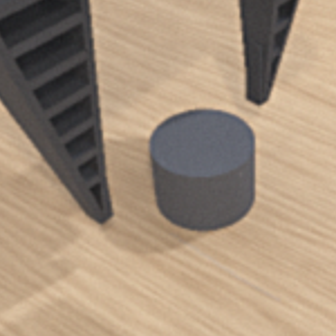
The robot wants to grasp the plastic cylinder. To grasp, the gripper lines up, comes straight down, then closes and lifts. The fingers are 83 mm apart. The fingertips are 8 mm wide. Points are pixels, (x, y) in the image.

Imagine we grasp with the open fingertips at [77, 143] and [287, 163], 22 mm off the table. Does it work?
Yes
